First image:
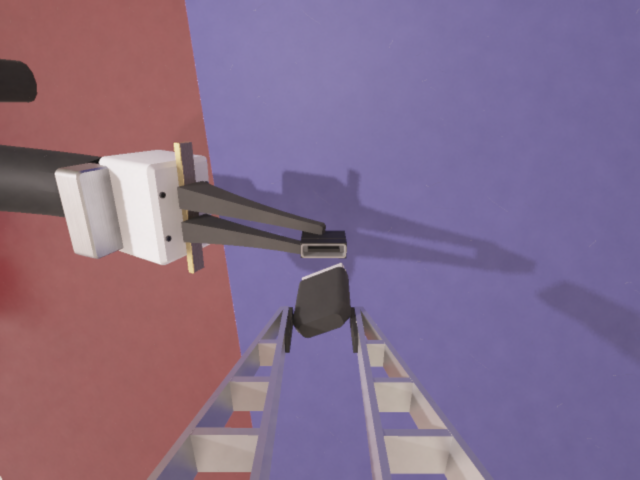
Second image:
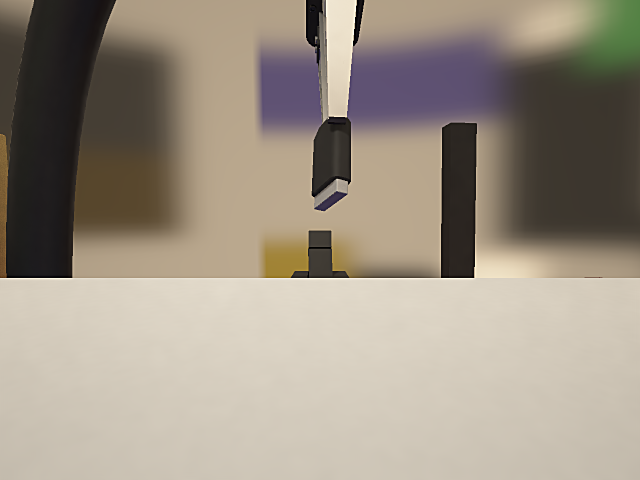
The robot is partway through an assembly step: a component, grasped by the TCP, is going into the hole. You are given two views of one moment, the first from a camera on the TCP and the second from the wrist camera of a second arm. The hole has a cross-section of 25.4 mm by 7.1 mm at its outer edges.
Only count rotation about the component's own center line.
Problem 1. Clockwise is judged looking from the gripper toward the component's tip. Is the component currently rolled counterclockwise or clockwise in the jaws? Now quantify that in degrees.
counterclockwise, 24°
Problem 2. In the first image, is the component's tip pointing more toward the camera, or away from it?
away
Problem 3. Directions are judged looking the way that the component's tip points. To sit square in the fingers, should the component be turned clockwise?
yes
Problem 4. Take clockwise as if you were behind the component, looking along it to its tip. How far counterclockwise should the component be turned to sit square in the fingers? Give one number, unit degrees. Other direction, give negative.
-24
